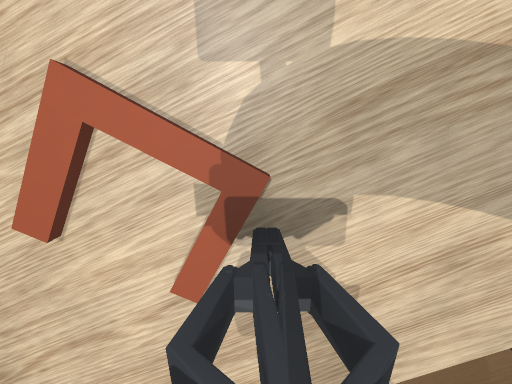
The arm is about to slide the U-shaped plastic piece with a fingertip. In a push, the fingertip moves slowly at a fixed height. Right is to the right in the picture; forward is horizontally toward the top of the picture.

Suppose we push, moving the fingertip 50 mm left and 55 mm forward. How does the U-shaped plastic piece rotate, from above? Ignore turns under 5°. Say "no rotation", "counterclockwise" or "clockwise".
counterclockwise
